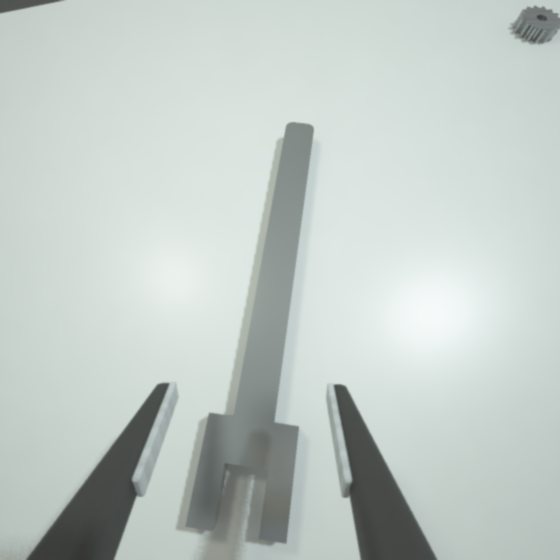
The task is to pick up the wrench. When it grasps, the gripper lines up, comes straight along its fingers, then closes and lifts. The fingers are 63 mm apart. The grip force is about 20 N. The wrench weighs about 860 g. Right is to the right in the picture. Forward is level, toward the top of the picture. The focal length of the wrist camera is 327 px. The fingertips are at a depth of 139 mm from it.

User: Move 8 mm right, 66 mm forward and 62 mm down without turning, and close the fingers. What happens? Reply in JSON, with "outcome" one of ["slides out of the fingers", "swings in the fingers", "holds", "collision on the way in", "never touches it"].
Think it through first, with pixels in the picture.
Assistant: Open fingertips: (226, 292) and (319, 293)
Their height above the table: 11 mm
Way in: clear.
The fingers overlap it by 11 mm from their tips.
Width at the pads: 25 mm
Once gripped, the pads press on it about 10° from head-on.
Weight: about 860 g
Center of mass: (273, 300)
The pads can hold that.
Answer: {"outcome": "holds"}
